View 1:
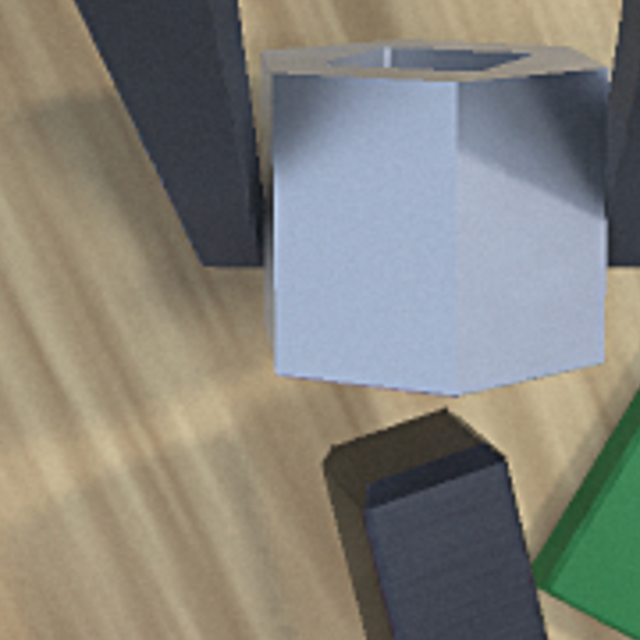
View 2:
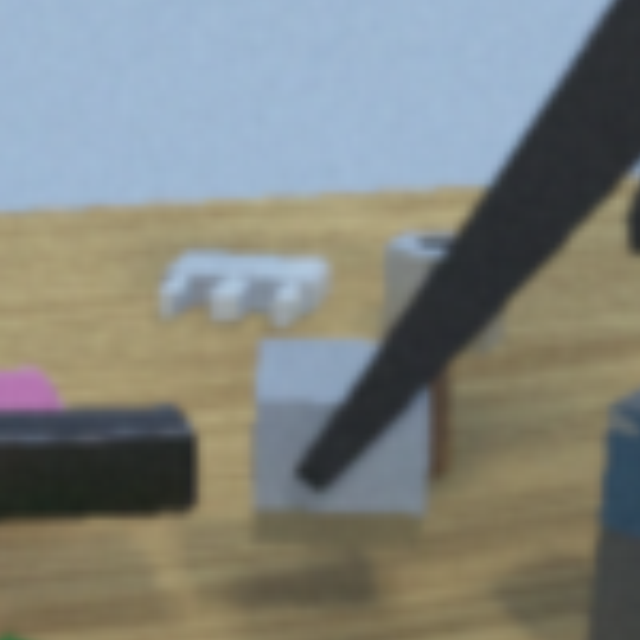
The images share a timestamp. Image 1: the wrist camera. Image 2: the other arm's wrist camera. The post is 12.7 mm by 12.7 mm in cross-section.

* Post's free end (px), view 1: (407, 444)
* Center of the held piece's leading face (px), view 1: (428, 346)
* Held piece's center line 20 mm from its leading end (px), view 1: (428, 97)
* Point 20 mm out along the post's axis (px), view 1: (351, 214)
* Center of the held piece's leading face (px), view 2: (256, 441)
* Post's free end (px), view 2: (191, 458)
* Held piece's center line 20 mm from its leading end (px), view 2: (400, 446)
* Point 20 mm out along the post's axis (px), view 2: (330, 451)
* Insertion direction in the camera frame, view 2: [-0.99, 0.02, -0.12]
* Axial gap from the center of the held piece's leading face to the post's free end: 8.6 mm
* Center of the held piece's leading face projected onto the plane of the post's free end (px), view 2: (195, 444)
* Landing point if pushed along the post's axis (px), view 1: (452, 444)

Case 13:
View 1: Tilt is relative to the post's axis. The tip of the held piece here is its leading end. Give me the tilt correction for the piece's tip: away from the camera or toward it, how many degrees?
Away from the camera, 4°

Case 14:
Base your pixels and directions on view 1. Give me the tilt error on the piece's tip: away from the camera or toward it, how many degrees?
Toward the camera, 4°

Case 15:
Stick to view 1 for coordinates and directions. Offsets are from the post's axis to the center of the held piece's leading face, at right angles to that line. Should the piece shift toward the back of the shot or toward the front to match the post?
Toward the back

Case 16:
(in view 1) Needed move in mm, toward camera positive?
-2.3 mm

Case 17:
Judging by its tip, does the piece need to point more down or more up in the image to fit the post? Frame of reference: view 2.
down

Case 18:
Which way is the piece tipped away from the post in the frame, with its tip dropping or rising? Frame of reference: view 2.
rising
